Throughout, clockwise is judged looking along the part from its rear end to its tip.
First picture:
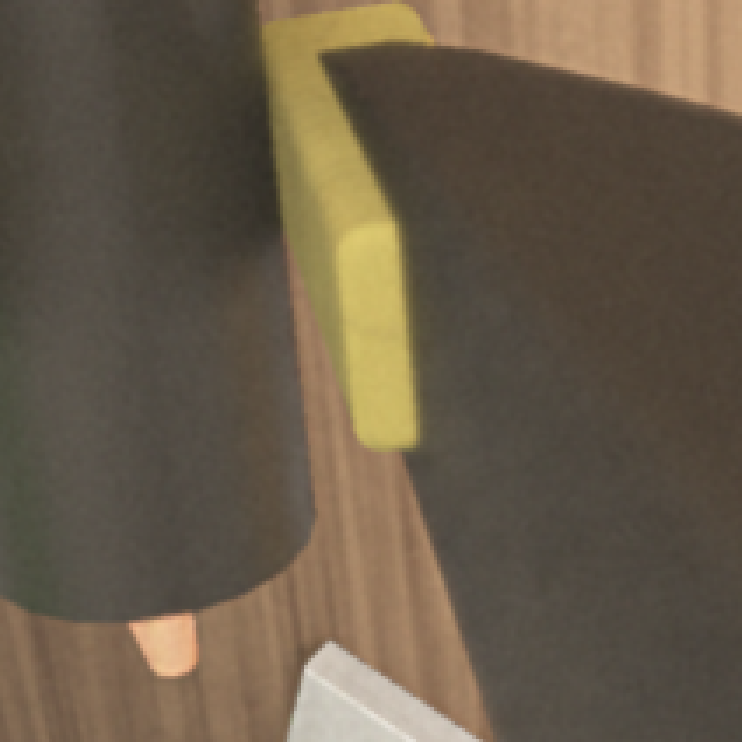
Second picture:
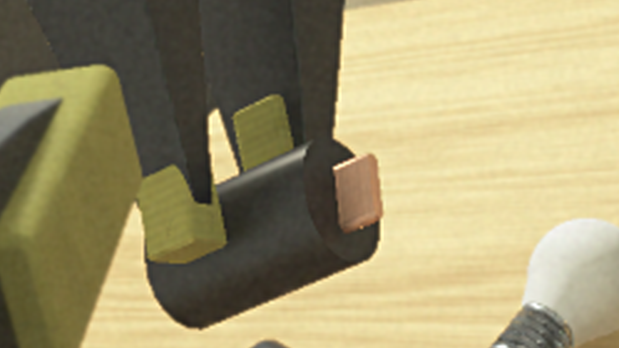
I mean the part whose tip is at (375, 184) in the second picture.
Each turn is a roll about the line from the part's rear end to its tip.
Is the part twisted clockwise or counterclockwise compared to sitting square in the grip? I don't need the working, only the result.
Counterclockwise
